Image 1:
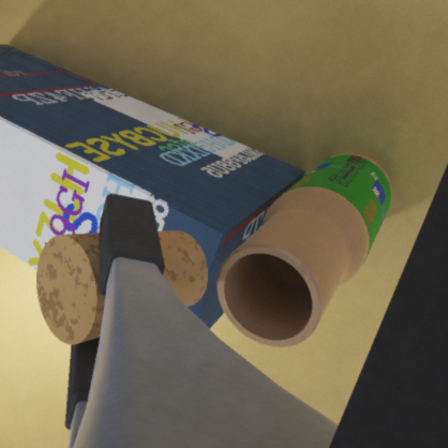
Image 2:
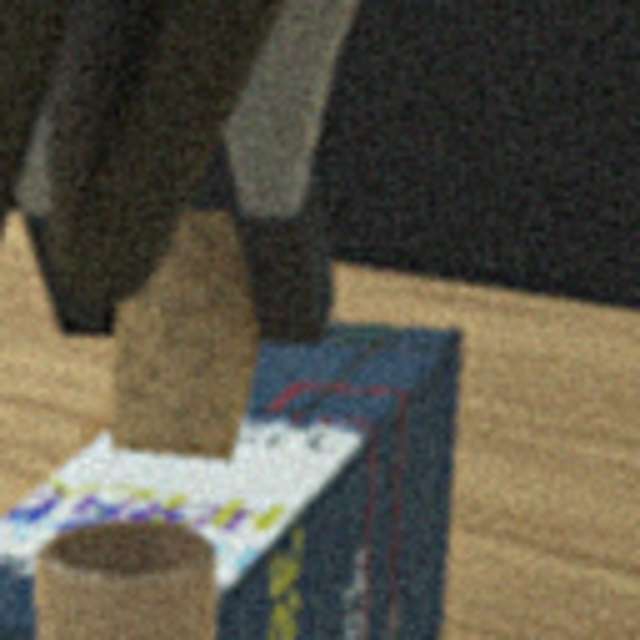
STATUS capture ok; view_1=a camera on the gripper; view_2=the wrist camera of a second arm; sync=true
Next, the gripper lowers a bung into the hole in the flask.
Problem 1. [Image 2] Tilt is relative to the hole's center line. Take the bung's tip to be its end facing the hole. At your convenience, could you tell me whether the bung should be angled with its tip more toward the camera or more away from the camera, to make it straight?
Away
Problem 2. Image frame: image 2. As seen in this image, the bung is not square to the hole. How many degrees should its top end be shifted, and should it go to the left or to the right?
7 degrees, to the left
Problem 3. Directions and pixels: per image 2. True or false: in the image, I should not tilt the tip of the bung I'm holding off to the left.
True
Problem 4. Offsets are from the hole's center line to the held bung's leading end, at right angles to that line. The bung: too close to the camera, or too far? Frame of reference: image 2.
Too far
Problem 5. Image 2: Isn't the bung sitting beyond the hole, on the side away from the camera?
Yes
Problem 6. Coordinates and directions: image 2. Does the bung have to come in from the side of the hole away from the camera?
Yes
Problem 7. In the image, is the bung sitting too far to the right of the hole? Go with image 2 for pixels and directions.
Yes
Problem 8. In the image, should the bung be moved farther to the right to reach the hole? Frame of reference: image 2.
No
